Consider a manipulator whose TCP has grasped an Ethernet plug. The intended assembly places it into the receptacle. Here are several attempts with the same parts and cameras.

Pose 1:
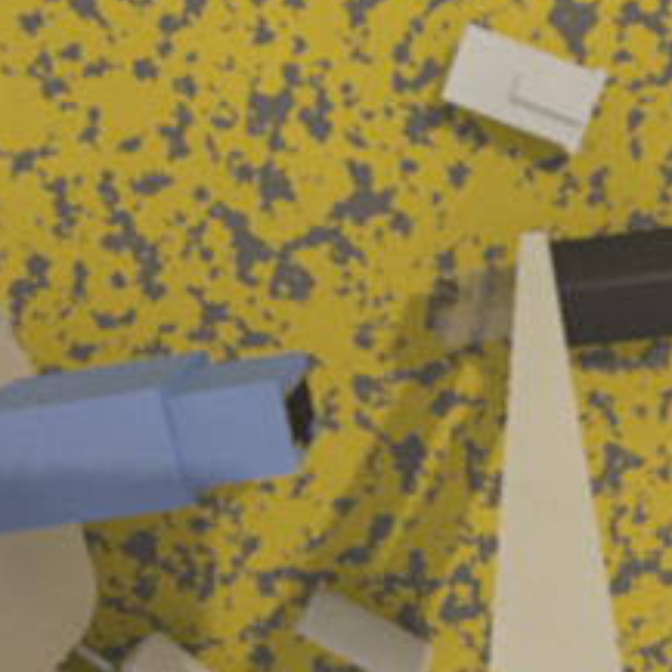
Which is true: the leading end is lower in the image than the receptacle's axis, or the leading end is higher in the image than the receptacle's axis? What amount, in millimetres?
12.5 mm higher
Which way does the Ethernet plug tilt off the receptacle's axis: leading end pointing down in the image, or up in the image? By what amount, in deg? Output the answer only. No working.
2° up
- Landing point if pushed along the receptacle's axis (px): (322, 326)

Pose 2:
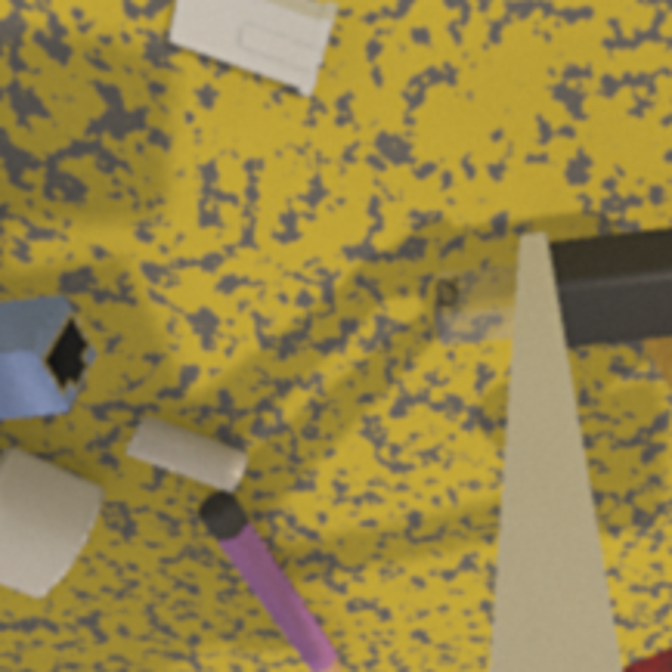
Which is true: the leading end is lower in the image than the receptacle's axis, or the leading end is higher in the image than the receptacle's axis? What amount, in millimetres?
0.0 mm
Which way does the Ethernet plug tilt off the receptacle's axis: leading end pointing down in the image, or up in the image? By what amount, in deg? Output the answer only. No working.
0°
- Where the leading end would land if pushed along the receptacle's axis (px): (67, 352)

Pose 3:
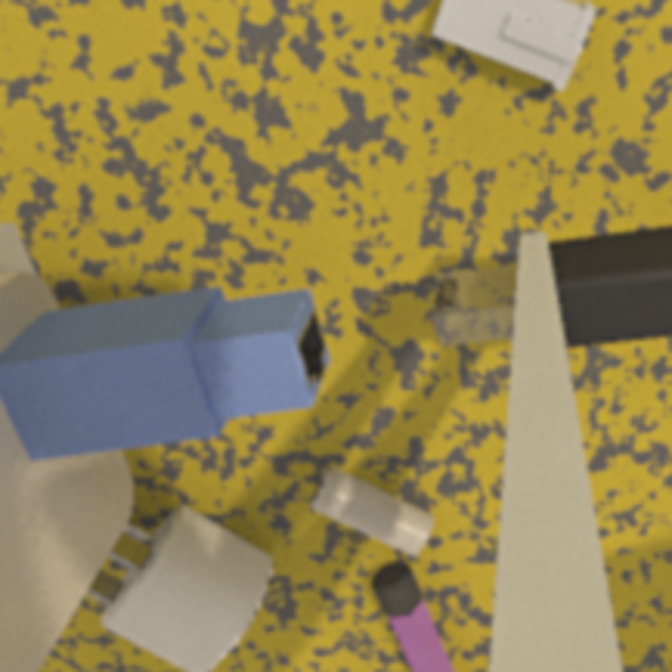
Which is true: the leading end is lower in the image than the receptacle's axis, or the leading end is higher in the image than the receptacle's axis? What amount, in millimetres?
3.2 mm higher
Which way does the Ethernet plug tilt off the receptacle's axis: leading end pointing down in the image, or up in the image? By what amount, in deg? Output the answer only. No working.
1° up
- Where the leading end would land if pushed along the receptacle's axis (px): (320, 326)

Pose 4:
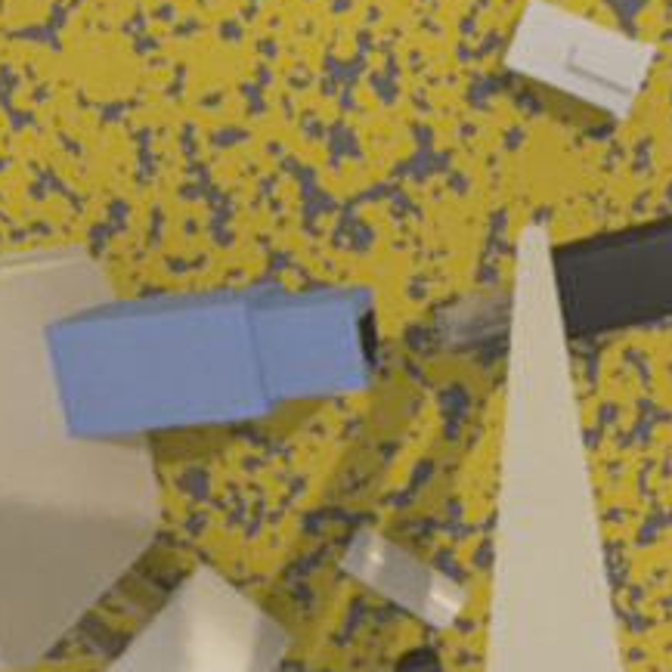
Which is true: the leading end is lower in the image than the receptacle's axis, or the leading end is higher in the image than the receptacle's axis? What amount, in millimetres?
0.4 mm higher
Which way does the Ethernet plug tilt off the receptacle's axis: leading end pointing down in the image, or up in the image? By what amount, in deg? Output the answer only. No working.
8° down
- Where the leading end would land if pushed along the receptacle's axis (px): (375, 330)

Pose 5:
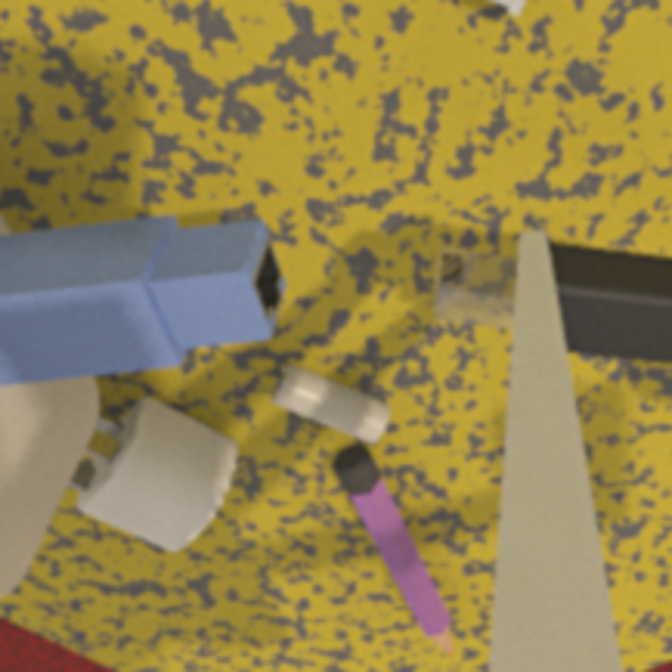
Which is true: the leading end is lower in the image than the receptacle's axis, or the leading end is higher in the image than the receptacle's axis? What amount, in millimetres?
4.0 mm lower
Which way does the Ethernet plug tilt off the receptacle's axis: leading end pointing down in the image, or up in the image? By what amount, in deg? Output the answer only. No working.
13° up
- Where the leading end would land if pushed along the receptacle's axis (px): (266, 302)

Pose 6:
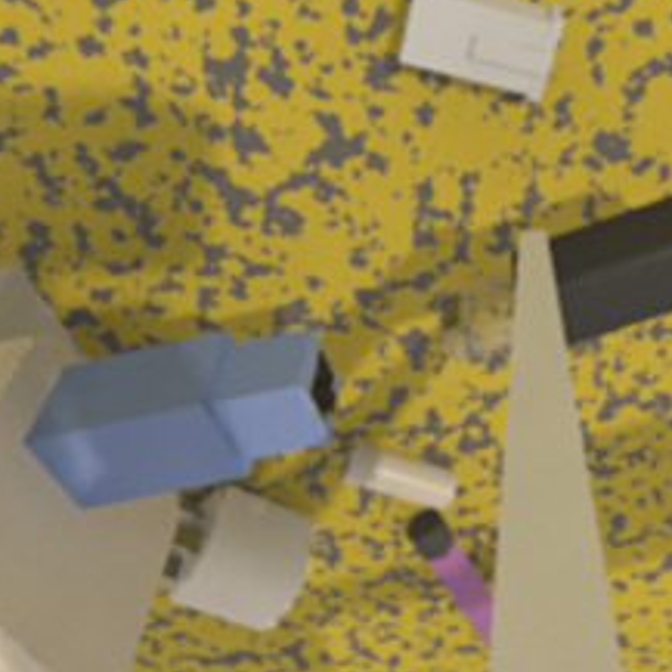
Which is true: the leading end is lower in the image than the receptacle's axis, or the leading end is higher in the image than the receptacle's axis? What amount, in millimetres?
4.8 mm higher
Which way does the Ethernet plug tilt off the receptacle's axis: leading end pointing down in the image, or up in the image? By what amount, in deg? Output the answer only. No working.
6° down
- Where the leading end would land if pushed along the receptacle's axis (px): (318, 357)

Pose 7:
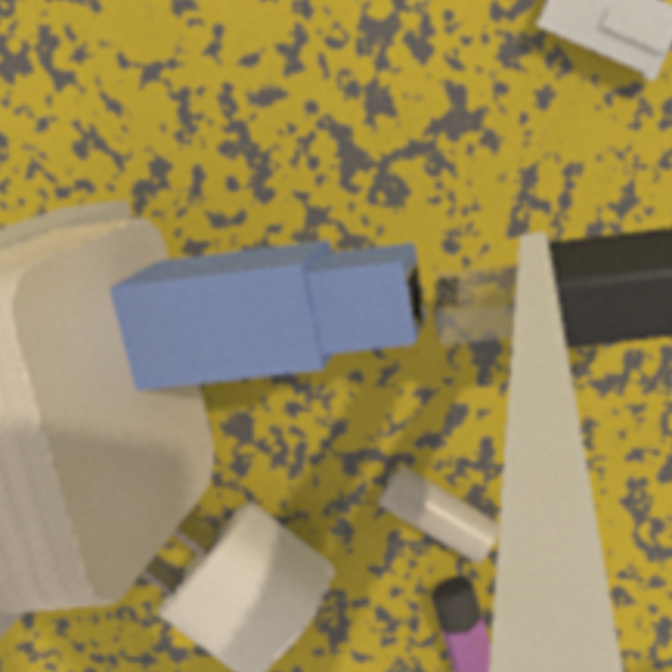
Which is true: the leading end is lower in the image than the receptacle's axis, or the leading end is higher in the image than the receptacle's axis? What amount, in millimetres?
3.4 mm lower
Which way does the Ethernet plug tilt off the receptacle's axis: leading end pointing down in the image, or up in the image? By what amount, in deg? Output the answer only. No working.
0°
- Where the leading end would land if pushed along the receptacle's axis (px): (413, 311)

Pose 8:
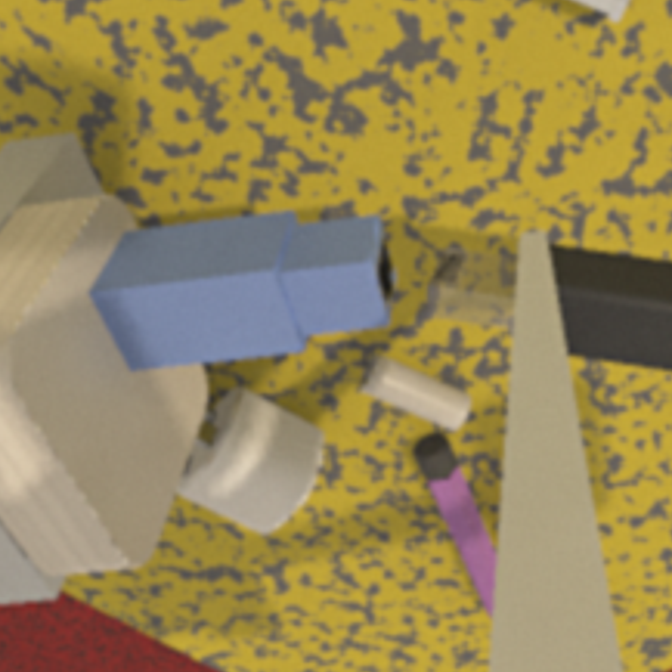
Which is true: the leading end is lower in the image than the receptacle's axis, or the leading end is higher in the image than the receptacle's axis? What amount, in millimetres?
3.1 mm lower
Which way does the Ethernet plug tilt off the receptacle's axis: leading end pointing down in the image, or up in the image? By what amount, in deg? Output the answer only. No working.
15° up
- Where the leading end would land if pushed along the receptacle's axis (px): (375, 288)
